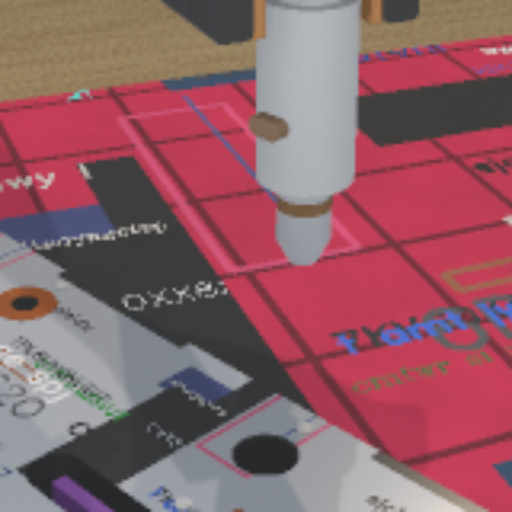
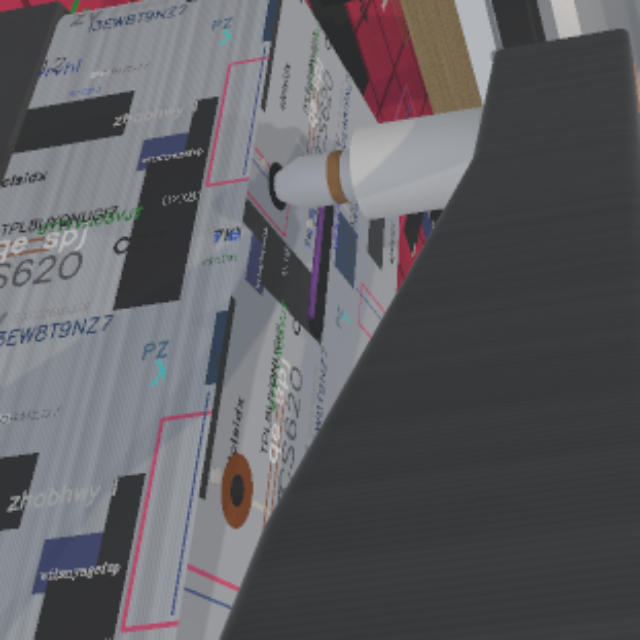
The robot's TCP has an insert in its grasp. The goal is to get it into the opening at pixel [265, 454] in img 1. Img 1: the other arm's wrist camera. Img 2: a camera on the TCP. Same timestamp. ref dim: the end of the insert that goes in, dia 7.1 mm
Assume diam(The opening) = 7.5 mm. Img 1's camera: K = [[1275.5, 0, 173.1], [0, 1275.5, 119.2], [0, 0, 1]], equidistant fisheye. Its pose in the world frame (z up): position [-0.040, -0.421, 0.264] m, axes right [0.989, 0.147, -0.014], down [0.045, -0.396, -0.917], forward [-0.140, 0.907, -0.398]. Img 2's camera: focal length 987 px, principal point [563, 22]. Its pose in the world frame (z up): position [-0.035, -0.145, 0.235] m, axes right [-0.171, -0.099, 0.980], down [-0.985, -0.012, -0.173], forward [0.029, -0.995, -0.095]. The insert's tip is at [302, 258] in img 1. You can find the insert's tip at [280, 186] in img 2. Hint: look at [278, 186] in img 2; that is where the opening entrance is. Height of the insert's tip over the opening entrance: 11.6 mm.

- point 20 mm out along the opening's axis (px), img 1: [269, 312]
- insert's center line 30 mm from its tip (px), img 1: [307, 43]
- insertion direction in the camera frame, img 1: [0.01, 0.92, 0.40]
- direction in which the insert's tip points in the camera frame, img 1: [0.02, 0.92, 0.40]
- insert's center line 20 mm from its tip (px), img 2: [421, 163]
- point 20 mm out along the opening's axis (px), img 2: [395, 166]
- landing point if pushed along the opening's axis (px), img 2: [199, 199]
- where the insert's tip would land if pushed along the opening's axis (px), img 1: [299, 332]

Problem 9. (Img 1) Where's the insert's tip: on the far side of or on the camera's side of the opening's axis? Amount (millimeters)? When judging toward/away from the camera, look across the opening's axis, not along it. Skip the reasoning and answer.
far side, 26.9 mm
